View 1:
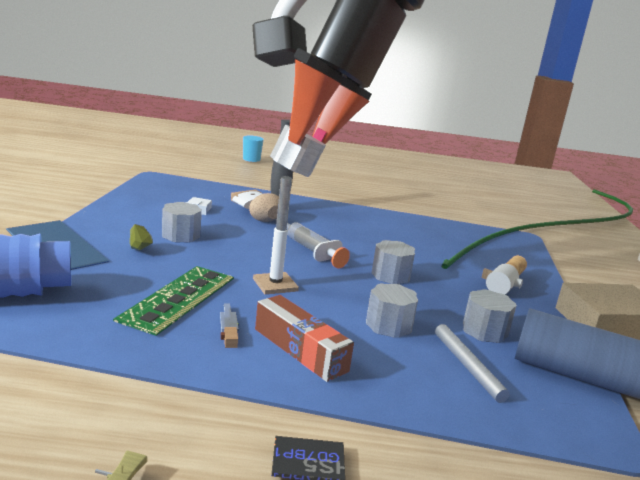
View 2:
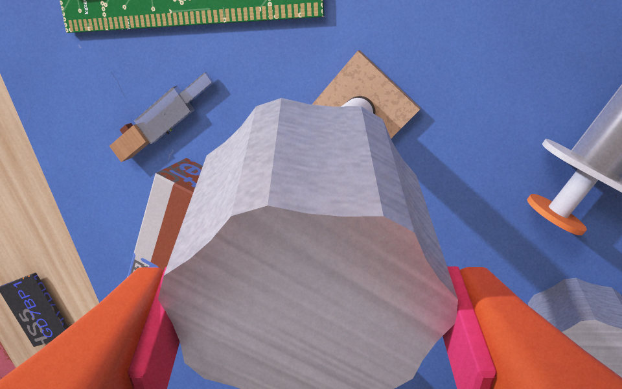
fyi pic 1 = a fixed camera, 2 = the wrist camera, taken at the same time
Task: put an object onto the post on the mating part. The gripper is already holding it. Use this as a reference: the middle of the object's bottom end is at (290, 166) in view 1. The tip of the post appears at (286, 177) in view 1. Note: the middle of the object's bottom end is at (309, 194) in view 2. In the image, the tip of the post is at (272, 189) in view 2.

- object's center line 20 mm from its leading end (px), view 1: (304, 139)
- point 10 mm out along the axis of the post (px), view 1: (288, 163)
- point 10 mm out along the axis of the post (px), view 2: (247, 211)
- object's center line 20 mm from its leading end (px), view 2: (308, 300)
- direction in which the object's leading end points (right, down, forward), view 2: [0.00, -0.57, 0.82]
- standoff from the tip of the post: 0.0057 m
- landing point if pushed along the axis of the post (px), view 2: (319, 182)
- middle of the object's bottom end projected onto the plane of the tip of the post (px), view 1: (289, 174)

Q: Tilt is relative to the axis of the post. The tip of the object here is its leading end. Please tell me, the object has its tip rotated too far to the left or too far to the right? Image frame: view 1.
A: Too far to the left.

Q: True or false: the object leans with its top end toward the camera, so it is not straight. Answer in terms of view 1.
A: False

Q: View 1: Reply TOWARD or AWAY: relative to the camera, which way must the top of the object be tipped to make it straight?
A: TOWARD

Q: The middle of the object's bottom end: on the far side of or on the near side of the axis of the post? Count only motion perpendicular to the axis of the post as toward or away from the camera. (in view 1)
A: far side
